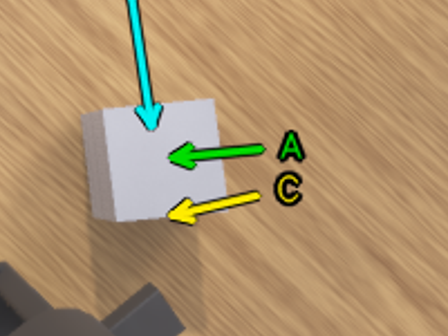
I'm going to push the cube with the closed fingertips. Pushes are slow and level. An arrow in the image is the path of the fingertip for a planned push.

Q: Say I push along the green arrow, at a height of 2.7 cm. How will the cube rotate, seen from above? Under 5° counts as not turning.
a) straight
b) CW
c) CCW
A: a
